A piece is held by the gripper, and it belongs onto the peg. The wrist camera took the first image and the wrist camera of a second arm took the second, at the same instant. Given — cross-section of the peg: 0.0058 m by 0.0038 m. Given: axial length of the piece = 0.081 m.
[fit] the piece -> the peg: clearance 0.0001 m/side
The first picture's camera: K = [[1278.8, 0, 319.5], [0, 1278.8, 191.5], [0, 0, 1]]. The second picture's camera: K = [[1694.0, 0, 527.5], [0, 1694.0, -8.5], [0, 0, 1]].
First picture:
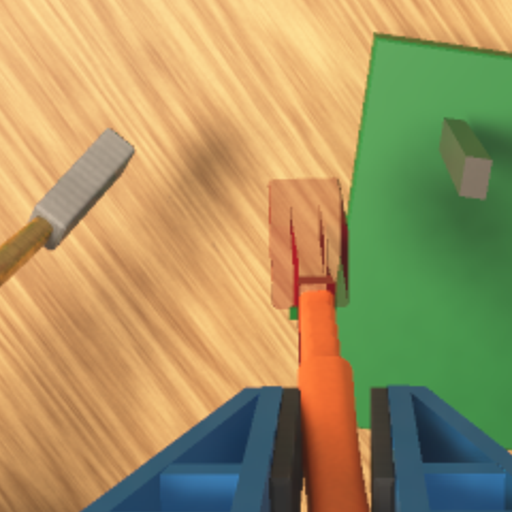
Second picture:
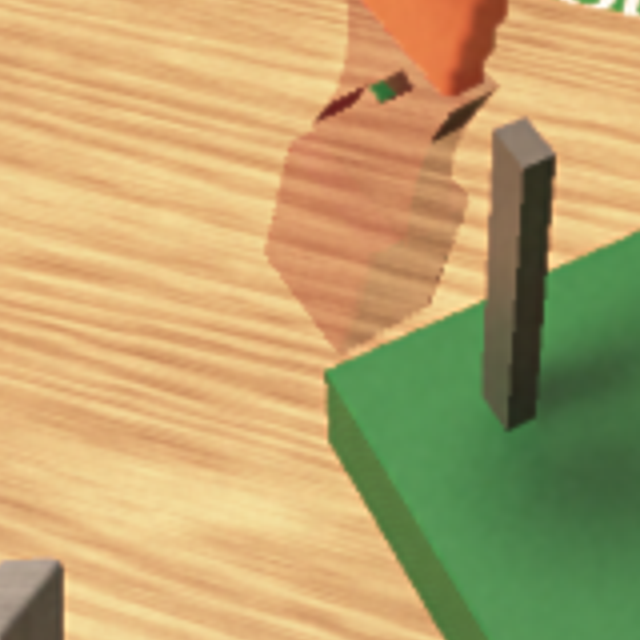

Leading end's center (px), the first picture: [304, 216]
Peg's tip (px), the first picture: [475, 178]
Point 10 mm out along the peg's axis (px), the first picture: [482, 190]
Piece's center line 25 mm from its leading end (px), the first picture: [313, 299]
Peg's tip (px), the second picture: [524, 141]
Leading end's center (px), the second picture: [347, 278]
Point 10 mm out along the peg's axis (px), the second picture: [529, 67]
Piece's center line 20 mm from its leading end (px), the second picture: [388, 145]
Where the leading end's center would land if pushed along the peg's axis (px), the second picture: [347, 297]
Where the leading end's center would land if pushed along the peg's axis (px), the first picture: [305, 213]

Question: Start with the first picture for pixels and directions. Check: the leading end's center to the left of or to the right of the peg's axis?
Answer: Left

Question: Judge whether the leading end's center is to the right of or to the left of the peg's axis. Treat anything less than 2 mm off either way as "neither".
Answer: Left

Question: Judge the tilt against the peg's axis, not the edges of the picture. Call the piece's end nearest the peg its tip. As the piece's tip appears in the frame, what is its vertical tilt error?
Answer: Tip tilted up

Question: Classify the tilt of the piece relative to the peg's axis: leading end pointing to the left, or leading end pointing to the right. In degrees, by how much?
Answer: Left, 4.5°

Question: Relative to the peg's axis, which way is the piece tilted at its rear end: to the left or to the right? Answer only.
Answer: Right

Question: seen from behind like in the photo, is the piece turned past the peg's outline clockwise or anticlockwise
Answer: anticlockwise

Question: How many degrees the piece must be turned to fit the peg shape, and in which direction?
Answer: 9.1° clockwise

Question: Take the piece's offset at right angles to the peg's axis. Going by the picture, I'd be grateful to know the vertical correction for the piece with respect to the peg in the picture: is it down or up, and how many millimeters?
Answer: Up, 5.3 mm

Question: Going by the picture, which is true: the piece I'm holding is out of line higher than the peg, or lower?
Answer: lower
